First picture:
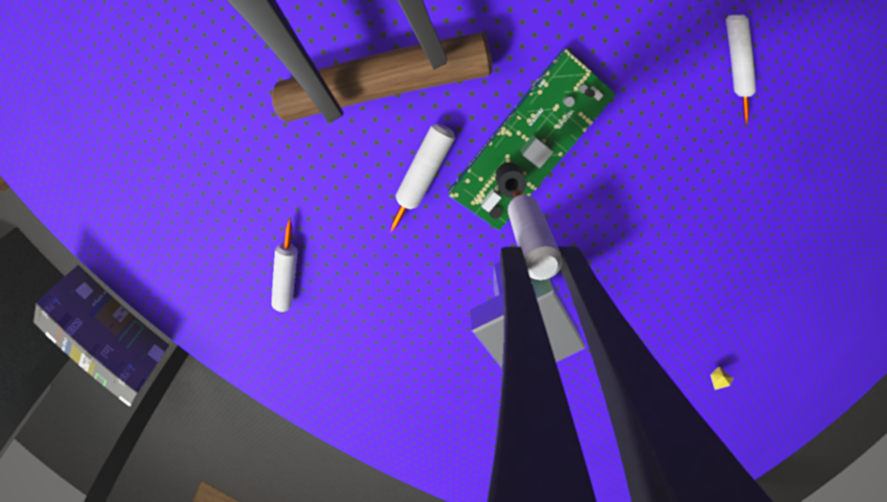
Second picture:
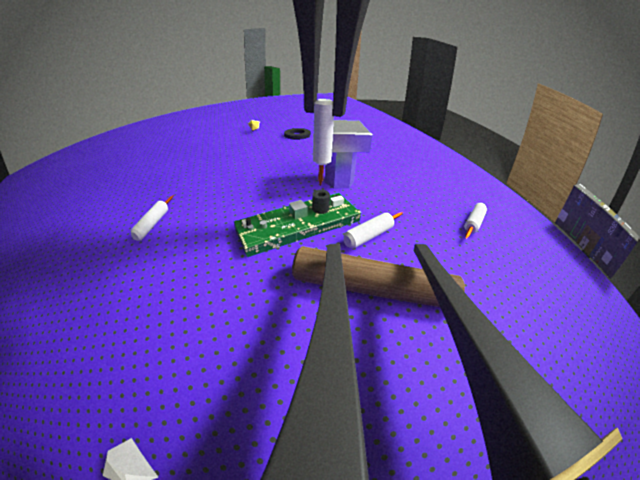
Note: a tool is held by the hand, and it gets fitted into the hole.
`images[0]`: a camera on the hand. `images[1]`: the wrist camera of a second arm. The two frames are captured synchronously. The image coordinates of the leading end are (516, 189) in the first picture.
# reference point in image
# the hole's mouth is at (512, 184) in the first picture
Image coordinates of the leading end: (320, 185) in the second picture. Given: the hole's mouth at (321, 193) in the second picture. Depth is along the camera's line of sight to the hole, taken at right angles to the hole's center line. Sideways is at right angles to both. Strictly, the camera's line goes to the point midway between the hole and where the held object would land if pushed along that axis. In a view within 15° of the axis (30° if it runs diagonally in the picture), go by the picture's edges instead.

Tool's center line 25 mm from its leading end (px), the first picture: (525, 215)
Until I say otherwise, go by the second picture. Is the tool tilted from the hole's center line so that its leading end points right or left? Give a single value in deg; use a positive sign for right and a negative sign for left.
-1
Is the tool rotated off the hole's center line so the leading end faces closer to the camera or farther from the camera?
Closer
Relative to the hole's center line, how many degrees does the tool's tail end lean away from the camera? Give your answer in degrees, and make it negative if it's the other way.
2
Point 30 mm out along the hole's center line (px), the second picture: (322, 155)
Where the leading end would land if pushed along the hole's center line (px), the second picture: (320, 193)
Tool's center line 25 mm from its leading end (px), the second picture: (322, 152)
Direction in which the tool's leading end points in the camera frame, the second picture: [-0.04, 0.78, 0.63]
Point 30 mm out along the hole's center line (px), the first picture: (523, 212)
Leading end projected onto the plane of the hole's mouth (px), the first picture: (514, 183)
